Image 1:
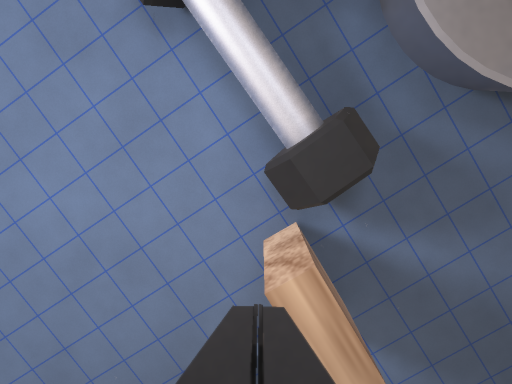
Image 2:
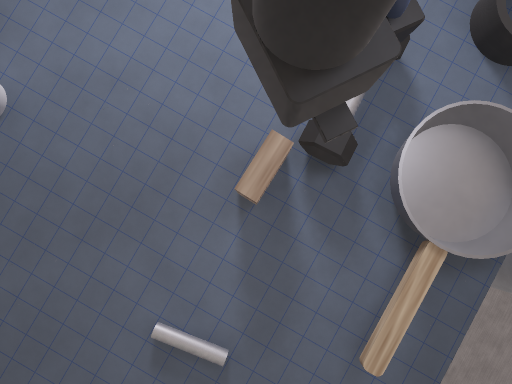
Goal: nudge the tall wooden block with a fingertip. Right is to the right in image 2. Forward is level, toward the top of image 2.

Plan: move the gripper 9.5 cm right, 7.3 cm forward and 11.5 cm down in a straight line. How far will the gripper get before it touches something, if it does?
About 11.9 cm
